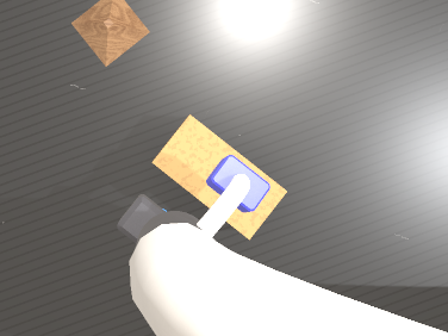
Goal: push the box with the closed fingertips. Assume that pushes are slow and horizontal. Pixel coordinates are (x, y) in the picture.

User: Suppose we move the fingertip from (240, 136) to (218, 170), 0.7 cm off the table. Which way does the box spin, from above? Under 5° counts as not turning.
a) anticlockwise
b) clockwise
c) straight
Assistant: c
